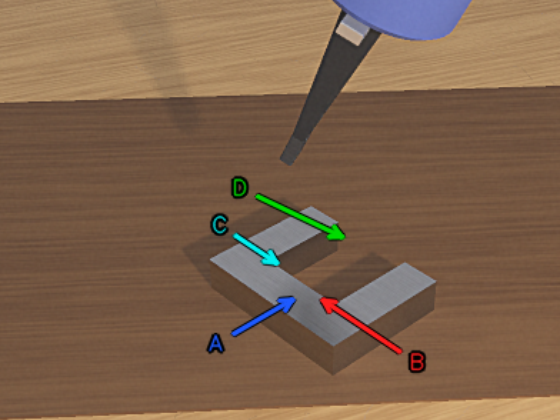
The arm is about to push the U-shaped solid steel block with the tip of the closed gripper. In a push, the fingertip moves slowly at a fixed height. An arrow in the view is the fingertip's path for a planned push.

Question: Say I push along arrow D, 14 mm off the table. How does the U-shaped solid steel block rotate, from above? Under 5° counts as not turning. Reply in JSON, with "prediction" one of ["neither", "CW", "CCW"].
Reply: {"prediction": "CW"}
